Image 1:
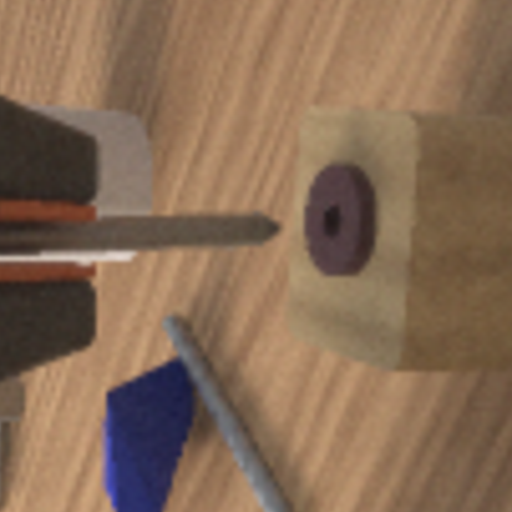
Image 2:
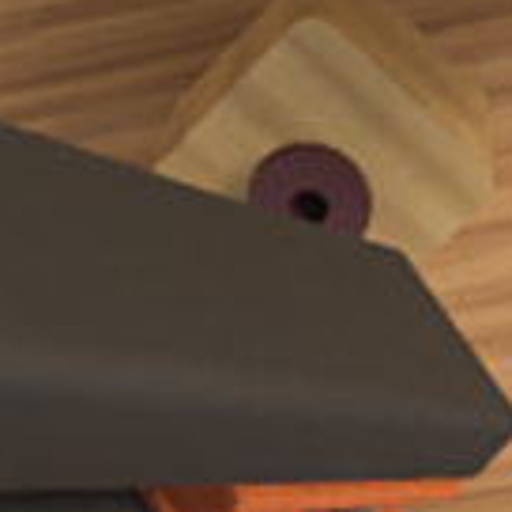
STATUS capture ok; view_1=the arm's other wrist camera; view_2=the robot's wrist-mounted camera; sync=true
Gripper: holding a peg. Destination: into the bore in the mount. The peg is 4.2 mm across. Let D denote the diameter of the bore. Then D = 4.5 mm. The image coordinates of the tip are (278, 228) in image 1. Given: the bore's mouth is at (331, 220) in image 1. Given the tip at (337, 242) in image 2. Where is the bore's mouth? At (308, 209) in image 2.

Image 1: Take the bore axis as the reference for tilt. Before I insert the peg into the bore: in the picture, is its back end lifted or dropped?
Dropped

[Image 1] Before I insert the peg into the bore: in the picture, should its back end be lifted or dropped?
Lifted

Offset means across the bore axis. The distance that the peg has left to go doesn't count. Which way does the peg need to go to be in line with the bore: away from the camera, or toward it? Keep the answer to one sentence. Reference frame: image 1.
It needs to go toward the camera.

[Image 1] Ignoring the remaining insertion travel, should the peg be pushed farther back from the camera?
No.

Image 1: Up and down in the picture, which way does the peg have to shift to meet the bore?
Up

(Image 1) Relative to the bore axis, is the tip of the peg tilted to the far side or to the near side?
Near side

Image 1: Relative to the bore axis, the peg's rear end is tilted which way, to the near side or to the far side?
Far side
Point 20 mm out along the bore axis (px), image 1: (180, 216)
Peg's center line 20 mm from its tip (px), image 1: (123, 233)
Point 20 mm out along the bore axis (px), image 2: (291, 296)
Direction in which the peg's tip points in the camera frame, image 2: [-0.16, -0.58, 0.80]
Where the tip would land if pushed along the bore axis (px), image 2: (340, 220)
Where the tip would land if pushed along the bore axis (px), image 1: (316, 229)

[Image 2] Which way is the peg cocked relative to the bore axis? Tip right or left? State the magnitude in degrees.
Unclear from this view: probably between 16 degrees left and 23 degrees right. I'd look again from closer, or from another side.
